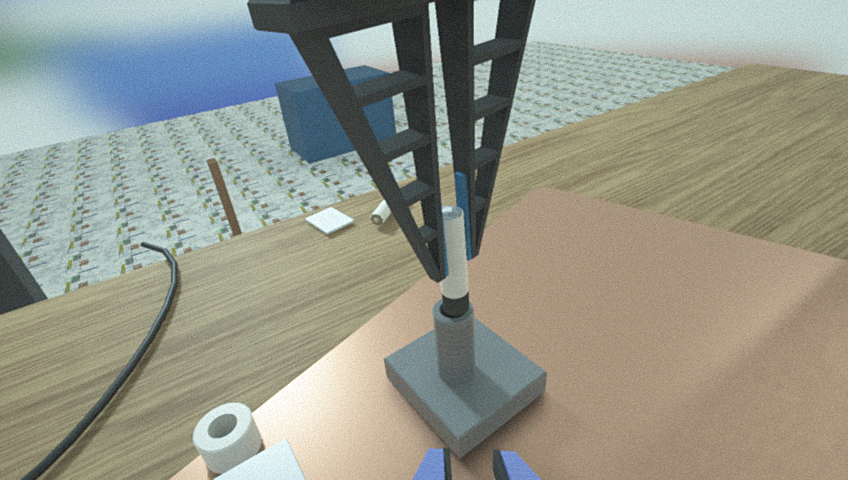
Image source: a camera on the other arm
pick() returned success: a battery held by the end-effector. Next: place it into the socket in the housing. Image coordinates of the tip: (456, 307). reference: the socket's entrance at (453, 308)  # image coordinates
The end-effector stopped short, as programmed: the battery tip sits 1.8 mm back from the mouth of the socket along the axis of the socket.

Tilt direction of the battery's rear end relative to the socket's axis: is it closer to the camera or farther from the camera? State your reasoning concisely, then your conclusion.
If it were straight, the battery would be seen about 49° from end-on
It's seen about 47° from end-on
Its rear end leans 49 - 47 = 2° closer to the camera, so its tip points farther from the camera
Final answer: Closer
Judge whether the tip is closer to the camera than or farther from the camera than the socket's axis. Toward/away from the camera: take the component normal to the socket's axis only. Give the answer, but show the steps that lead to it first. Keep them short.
Tip at (456, 307), socket at (453, 308)
Gap along the axis ≈ 1.8 mm
Pushed straight in, it lands at (456, 310)
Its miss has a component of 2.0 px closer to the camera
Scale that way ≈ 1.67 px/mm
Offset = 2.0 / 1.67 = 1.2 mm
Final answer: Closer
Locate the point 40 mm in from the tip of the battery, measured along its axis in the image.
(448, 222)
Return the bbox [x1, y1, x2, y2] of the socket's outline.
[439, 299, 466, 318]
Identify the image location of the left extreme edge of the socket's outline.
(439, 309)
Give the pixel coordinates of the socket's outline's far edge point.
(452, 299)
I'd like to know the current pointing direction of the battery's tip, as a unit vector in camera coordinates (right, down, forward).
[0.11, 0.82, 0.56]
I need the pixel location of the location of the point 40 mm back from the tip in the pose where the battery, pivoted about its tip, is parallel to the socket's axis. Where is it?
(452, 220)
